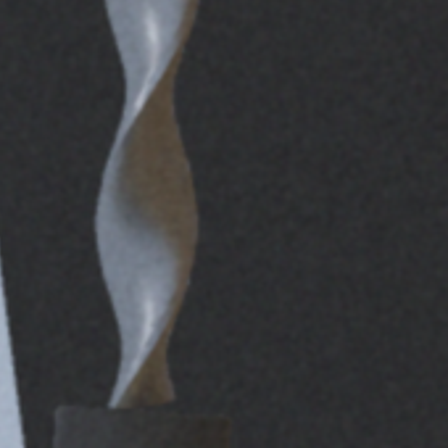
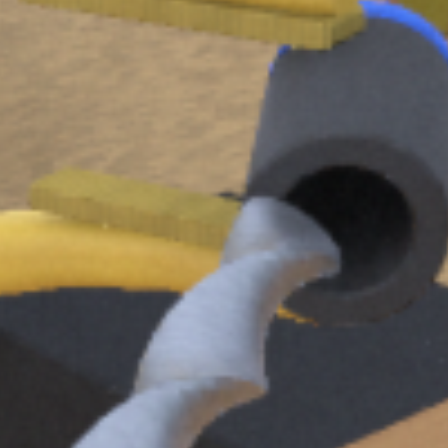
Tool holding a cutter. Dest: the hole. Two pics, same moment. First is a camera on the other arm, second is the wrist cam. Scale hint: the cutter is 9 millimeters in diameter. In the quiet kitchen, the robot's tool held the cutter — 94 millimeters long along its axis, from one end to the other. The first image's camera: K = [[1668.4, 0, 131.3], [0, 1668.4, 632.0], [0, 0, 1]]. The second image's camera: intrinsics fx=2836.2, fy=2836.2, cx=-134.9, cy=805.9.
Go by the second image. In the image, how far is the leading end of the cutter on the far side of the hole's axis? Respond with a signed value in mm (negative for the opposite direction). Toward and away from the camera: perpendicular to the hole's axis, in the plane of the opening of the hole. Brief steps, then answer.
The second image: leading end at (293, 235), hole at (343, 232)
The first image: leading end at (143, 401), hole at (143, 410)
Let g be the gap along the axis, d the offset away from the second image's camera, and s the offset to the right in the second image
s ≈ -3.8 mm
In the second image it looks 0.7 mm out along the axis: 0.41 g + 0.91 d + 0.02 s = 0.7
In the first image it looks 0.9 mm out along the axis: 1.0 g + 0.01 s = 0.9
Solving: g = 0.9 mm, d = 0.4 mm
Answer: 0.4

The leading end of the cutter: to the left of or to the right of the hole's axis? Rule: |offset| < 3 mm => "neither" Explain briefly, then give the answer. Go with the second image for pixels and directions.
Leading end at (293, 235), hole at (343, 232)
Gap along the axis ≈ 0.9 mm
Pushed straight in, it lands at (294, 230)
Its miss has a component of 49.0 px left
Scale that way ≈ 12.92 px/mm
Offset = 49.0 / 12.92 = 3.8 mm
Answer: left

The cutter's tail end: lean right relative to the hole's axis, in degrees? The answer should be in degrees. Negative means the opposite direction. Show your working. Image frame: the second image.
Leading end at (293, 235)
30 mm back along its center line: (186, 398)
If it were straight, that would be at (261, 417)
The difference has a component of 77.2 px left
At about 14.42 px/mm, that's 77.2 / 14.42 = 5.4 mm
Its tail end leans asin(5.4 / 30) = 10° that way, so its leading end points right
Answer: -10
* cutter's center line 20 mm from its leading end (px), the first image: (148, 176)
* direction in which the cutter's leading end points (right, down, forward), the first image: [-0.02, 0.95, 0.31]
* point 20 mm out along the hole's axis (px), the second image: (327, 348)
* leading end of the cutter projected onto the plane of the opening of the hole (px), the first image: (142, 411)
